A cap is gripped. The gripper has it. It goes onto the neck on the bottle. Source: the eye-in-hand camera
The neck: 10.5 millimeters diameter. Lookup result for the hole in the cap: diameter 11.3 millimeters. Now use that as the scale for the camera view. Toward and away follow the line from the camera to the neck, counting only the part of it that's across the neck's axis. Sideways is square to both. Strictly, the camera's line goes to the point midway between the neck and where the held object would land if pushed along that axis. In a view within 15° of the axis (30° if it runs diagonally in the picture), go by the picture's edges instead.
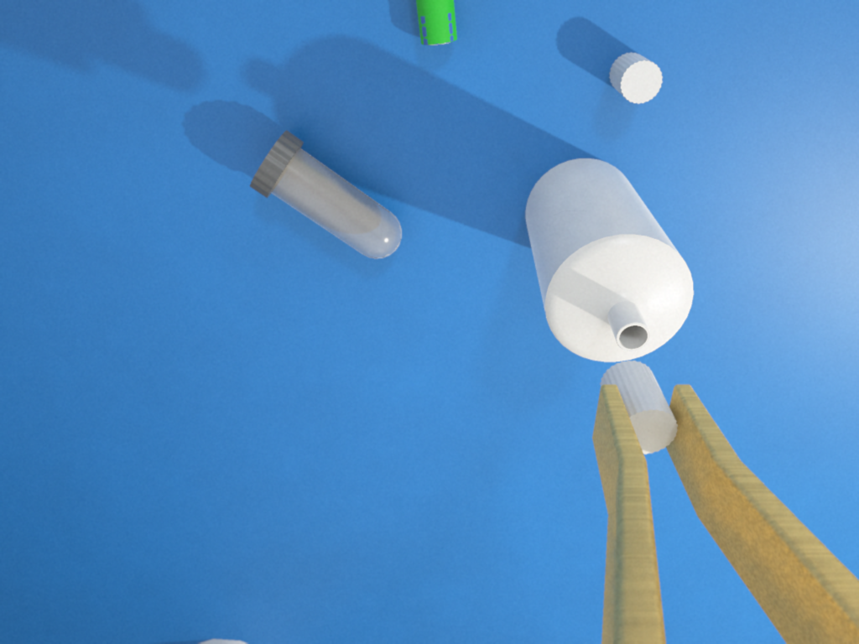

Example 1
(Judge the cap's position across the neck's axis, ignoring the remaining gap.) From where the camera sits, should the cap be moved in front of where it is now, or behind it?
in front

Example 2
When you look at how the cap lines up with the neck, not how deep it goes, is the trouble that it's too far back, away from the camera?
Yes

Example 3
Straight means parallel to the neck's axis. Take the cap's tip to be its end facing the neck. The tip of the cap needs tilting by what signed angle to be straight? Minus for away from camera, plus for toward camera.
-1.6°

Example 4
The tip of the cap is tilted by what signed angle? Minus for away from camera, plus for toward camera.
+1.6°

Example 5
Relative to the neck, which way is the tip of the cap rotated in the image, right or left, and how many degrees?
Left, 1.7 degrees

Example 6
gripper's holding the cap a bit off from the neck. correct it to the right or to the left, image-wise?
to the right

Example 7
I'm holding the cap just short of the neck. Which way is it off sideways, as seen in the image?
Left.
